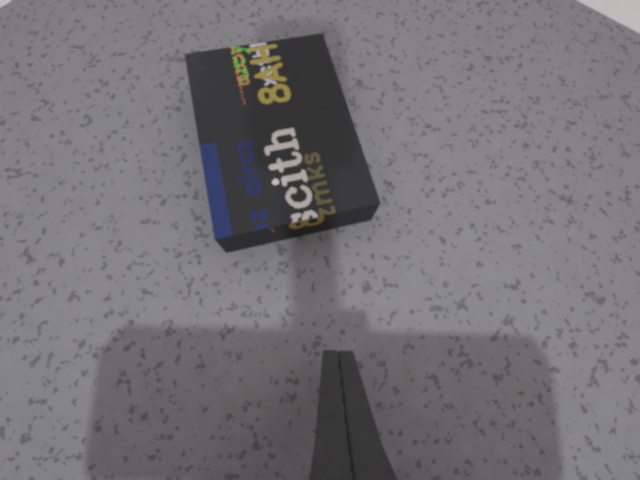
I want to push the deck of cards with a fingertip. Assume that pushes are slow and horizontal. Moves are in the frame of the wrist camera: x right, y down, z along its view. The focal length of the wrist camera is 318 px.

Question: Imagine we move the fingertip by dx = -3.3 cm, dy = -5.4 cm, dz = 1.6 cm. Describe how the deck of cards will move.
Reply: It slides, and turns clockwise by about 15° (seen from above).

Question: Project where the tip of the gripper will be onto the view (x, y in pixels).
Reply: (245, 206)

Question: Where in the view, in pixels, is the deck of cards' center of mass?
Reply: (277, 136)
